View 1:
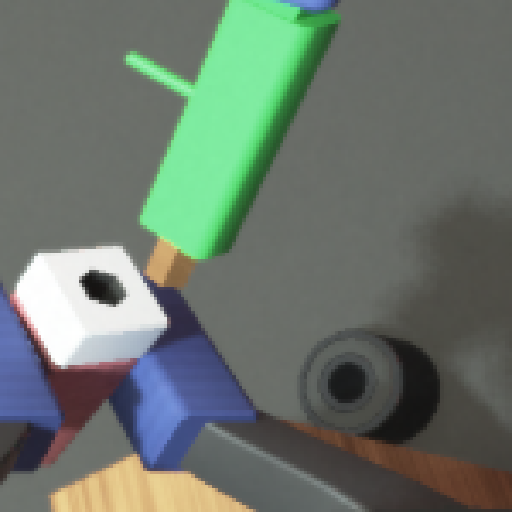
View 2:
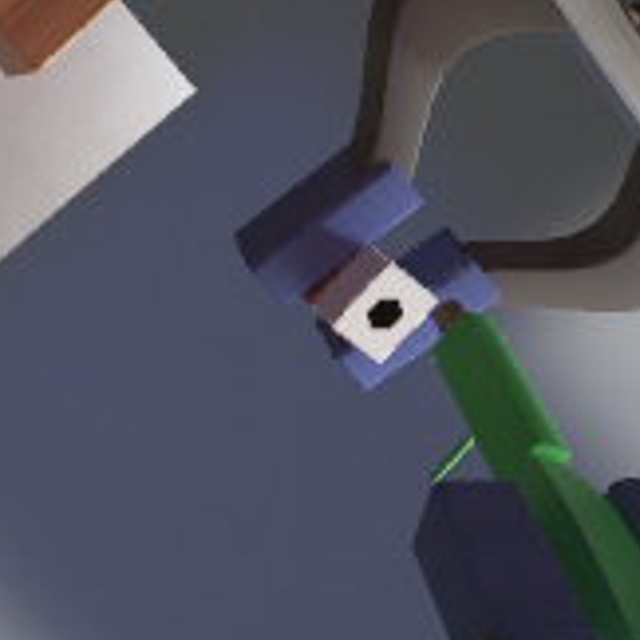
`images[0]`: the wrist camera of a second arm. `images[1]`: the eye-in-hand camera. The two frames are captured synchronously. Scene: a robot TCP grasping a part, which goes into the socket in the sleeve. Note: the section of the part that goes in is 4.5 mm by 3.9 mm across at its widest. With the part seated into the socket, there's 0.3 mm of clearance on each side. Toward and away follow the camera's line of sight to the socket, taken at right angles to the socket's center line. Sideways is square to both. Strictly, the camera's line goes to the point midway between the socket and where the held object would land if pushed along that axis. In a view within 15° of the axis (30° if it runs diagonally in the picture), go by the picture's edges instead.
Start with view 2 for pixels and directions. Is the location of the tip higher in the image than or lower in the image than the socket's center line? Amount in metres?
0.0056 m higher

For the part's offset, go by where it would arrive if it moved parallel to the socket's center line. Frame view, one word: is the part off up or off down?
up

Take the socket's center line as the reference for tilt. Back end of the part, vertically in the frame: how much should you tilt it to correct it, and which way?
13.0°, up

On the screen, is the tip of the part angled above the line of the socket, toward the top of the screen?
Yes

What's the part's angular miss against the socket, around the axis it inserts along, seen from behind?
14.7 degrees counterclockwise

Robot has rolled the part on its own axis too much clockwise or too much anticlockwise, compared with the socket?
anticlockwise

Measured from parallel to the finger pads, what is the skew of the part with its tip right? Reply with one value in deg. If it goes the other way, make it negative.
0.0
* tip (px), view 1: (166, 276)
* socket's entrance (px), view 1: (103, 287)
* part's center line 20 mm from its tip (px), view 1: (237, 115)
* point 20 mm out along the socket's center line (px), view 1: (189, 170)
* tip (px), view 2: (447, 312)
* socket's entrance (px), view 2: (385, 314)
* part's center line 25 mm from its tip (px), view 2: (513, 434)
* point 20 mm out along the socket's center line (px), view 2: (454, 379)
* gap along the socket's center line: 0.0095 m
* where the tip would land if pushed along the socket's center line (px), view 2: (414, 284)
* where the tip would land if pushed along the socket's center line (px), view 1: (125, 327)

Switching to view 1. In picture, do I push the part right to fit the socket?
No

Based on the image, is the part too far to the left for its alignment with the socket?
No
